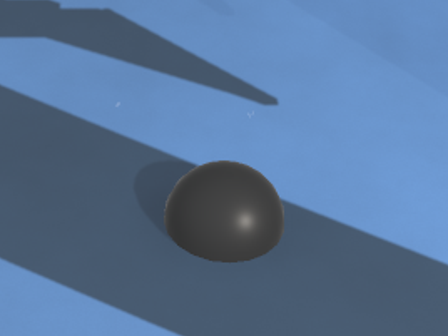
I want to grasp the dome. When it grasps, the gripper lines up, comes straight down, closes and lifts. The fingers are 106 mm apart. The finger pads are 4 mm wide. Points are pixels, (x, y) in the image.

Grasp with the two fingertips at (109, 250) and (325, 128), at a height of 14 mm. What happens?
It slips out of the fingers as they lift.
